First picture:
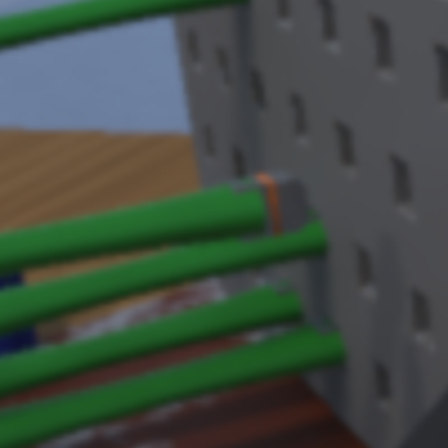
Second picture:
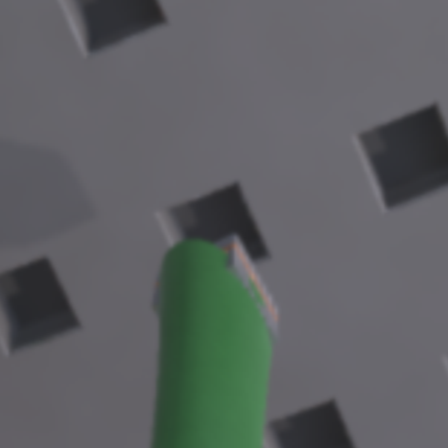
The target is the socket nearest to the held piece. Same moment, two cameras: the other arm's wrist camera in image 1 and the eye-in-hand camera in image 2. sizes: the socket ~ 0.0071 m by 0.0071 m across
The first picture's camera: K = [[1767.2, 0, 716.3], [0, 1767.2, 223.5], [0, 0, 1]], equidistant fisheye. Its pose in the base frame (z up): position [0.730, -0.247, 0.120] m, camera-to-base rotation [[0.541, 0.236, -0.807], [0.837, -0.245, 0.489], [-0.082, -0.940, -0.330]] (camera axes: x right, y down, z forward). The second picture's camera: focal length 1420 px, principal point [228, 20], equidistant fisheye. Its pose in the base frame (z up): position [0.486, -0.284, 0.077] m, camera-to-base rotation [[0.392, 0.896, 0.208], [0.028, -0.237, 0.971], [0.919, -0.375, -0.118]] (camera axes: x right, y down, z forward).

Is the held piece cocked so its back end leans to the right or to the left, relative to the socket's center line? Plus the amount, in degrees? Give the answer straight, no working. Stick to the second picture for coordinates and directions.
1.3° right
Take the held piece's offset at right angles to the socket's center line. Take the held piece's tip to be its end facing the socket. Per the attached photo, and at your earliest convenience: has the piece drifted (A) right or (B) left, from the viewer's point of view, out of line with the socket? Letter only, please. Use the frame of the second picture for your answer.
A
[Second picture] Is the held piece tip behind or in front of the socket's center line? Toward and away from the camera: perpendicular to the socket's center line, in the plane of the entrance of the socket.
In front
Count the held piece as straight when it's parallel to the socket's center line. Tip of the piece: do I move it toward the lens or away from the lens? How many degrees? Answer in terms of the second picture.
Toward the lens, 3.6°
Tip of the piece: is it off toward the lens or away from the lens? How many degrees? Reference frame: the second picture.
Away from the lens, 3.6°
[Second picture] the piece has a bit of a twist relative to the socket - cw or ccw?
ccw
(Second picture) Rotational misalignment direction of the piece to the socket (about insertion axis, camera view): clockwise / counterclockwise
counterclockwise
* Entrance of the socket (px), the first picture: [400, 185]
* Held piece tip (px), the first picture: [302, 199]
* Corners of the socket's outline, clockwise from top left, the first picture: [387, 153], [406, 165], [414, 219], [395, 205]
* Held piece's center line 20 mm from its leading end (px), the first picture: [147, 227]
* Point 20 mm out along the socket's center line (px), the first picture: [252, 222]
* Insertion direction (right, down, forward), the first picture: [0.86, -0.23, 0.45]
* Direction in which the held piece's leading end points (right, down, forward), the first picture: [0.88, -0.18, 0.44]
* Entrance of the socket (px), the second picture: [213, 235]
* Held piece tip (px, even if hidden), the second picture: [217, 283]
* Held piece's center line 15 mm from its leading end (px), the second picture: [213, 355]
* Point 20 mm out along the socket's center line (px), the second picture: [198, 330]
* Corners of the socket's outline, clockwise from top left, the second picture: [159, 213], [235, 183], [267, 256], [192, 285]
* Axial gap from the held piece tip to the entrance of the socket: 13 mm
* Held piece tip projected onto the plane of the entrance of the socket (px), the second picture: [225, 226]
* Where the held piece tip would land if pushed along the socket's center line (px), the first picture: [398, 175]
